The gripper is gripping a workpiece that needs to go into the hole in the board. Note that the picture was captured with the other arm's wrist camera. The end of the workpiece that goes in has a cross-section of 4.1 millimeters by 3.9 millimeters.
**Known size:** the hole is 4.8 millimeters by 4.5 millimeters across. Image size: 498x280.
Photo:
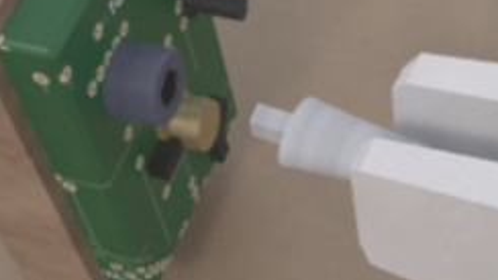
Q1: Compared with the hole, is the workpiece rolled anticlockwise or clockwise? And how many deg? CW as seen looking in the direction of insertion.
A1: Can't tell exactly from this view: probably between 12.0 degrees clockwise and 16.0 degrees anticlockwise. A closer look or another angle would help.
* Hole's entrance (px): (169, 88)
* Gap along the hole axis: 10.8 mm
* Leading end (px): (257, 118)
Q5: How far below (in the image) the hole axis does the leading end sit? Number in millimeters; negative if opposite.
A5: 1.3
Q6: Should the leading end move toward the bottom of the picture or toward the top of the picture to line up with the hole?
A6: Up
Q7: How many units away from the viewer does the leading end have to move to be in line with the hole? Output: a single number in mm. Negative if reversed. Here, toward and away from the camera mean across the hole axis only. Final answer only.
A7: -2.1
